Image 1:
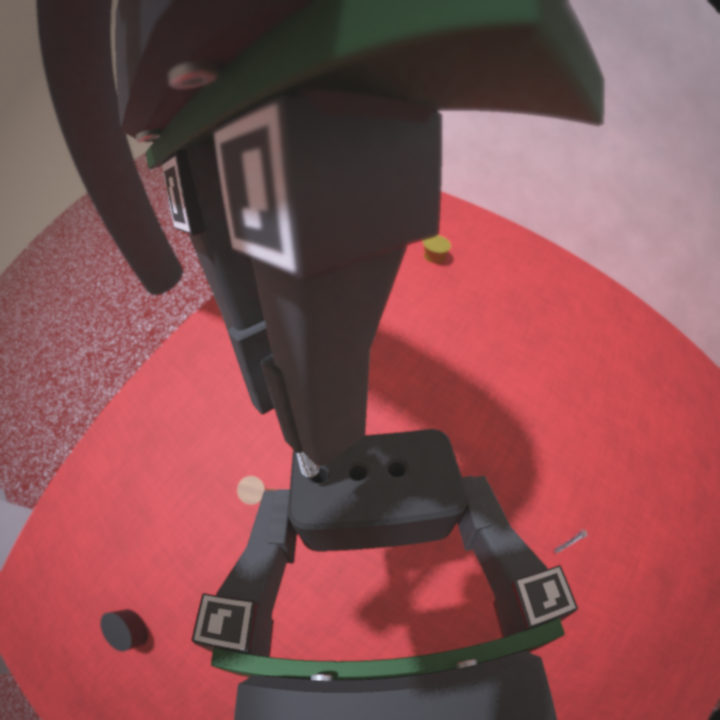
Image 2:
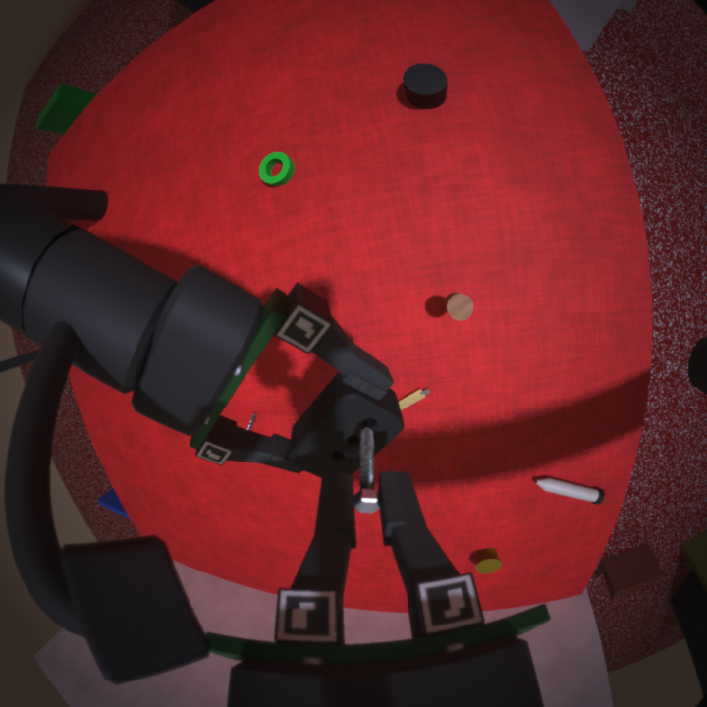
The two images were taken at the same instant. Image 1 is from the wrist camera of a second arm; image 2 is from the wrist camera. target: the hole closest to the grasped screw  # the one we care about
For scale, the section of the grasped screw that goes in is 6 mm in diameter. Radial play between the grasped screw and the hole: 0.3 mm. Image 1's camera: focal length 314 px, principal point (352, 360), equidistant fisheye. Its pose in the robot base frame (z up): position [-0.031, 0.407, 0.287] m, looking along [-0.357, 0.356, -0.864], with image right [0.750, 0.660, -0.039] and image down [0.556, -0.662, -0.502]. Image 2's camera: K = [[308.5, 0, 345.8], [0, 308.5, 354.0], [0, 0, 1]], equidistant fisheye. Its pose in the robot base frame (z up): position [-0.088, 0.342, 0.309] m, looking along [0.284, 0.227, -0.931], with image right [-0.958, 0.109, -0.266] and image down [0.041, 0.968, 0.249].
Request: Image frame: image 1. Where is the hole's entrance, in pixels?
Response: (318, 473)
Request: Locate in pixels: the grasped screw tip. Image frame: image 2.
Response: (366, 432)
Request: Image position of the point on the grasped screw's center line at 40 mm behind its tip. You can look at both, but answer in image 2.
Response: (367, 505)
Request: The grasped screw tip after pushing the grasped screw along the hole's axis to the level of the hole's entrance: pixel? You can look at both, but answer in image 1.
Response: (314, 484)
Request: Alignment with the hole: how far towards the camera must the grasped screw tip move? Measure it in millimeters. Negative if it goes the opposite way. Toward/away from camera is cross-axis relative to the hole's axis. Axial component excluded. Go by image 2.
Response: -4.0
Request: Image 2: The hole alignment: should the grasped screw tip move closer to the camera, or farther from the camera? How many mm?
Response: farther, 4.0 mm
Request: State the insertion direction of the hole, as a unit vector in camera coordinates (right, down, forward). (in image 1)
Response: [0.05, 0.79, 0.61]
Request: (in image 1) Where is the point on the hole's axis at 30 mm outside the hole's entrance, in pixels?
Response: (305, 418)
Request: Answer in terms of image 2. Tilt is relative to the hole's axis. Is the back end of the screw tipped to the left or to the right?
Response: left
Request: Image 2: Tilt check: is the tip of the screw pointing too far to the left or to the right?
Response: right
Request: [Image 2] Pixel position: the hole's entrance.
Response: (369, 424)
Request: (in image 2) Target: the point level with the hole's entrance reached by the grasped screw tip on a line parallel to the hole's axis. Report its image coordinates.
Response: (365, 419)
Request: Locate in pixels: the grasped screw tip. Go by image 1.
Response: (310, 469)
